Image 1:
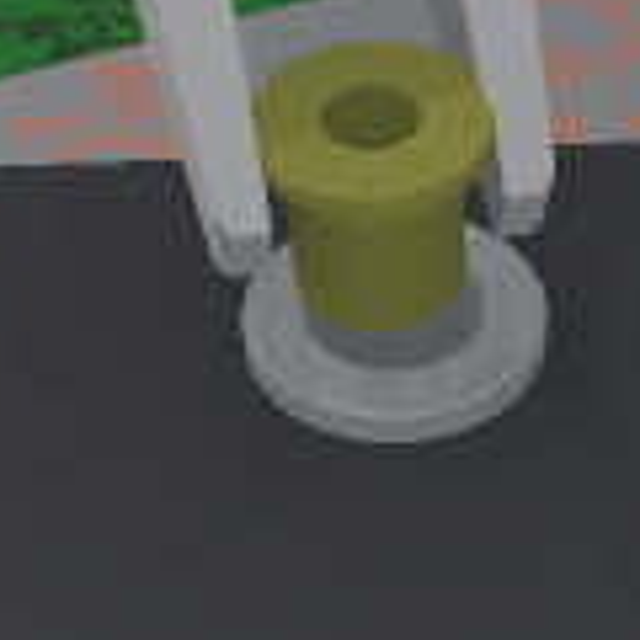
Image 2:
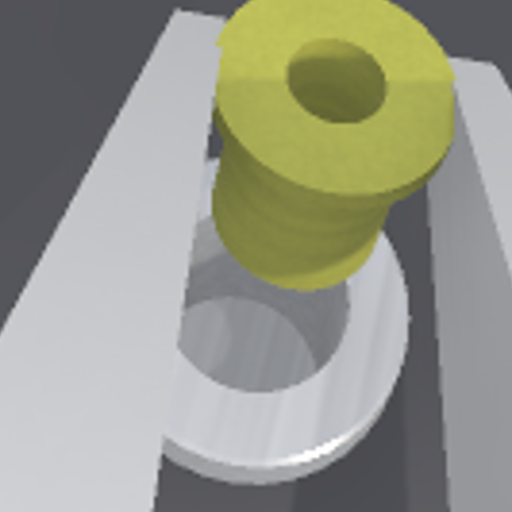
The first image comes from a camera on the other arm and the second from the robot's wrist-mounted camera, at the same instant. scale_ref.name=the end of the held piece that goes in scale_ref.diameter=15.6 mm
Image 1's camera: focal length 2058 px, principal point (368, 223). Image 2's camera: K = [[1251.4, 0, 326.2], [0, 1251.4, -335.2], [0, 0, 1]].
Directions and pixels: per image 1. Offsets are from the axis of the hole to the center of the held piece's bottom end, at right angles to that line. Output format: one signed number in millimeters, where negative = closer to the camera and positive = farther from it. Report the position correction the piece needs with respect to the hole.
4
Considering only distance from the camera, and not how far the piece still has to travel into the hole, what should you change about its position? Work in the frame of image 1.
Move it farther from the camera
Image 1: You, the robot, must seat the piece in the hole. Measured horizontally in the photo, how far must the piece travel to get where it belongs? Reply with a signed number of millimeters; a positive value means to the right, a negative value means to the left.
+1 mm
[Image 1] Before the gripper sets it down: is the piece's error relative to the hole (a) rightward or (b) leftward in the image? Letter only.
b
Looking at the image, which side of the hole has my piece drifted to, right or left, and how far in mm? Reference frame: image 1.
Left, 1 mm
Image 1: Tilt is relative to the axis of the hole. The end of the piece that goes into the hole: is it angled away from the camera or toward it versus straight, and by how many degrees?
Away from the camera, 1.9°
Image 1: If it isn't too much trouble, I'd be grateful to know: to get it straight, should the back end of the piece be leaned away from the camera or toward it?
Away
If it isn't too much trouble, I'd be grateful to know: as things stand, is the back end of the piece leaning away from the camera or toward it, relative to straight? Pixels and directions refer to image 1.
Toward
